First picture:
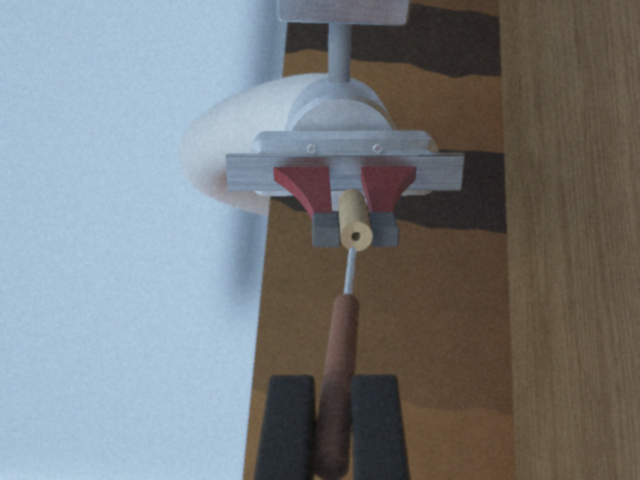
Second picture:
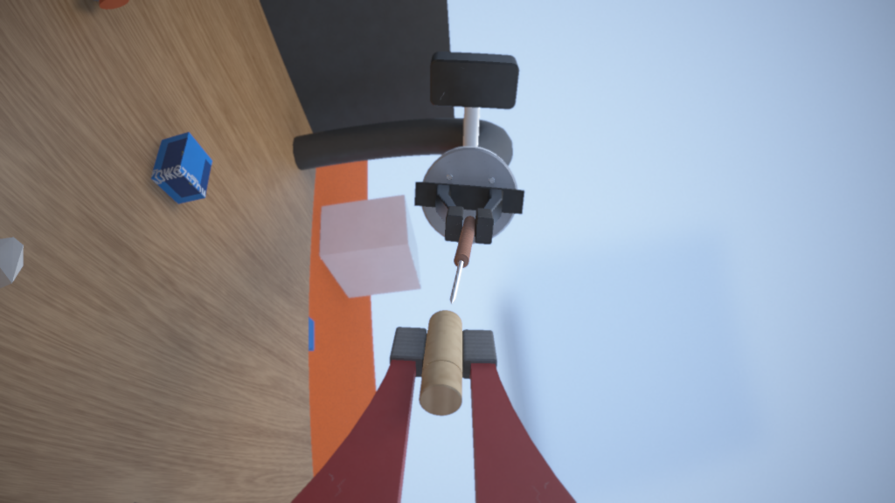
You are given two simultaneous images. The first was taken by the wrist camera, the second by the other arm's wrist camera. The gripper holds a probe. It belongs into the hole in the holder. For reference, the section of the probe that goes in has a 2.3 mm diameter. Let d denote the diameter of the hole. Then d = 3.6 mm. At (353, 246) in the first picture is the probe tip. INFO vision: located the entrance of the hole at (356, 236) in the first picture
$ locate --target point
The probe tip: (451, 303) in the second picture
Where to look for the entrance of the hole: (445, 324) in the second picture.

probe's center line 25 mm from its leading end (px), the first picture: (349, 279)
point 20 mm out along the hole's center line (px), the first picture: (359, 259)
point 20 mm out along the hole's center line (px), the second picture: (447, 297)
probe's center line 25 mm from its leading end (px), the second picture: (458, 275)
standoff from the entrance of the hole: 12 mm
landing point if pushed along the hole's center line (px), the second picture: (450, 321)
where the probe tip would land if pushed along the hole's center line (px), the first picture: (351, 233)
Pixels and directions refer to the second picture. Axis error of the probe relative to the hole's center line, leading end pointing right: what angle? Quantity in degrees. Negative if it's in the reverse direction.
-5
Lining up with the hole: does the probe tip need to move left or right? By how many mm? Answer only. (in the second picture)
2 mm left
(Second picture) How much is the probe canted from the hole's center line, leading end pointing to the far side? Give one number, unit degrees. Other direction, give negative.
0
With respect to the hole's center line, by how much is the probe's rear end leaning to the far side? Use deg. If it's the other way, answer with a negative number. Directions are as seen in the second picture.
0
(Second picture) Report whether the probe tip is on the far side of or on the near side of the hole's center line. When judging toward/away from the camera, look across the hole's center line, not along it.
near side
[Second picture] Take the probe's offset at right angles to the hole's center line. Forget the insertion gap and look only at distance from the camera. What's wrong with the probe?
Too close to the camera.
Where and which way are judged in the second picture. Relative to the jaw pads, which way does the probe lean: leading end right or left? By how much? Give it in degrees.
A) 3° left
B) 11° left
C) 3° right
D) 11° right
A
